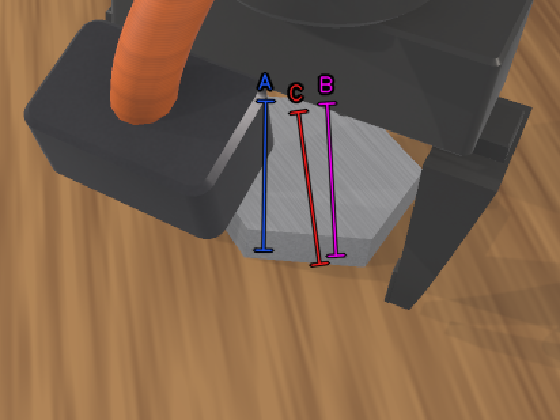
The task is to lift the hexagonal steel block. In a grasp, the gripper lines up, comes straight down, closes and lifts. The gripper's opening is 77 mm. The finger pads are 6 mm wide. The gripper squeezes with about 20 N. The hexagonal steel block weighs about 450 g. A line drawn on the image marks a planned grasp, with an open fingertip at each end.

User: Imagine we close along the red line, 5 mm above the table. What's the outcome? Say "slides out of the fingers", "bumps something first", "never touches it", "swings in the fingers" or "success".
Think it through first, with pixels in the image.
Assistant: Open fingertips: (319, 264) and (298, 112)
Way in: clear.
The fingers overlap it by 9 mm from their tips.
Width at the pads: 69 mm
Once gripped, the pads press on it about 5° from head-on.
Weight: about 450 g
Center of mass: (305, 175), 2 mm horizontally from the middle of where it's gripped
The pads can hold that.
Answer: success
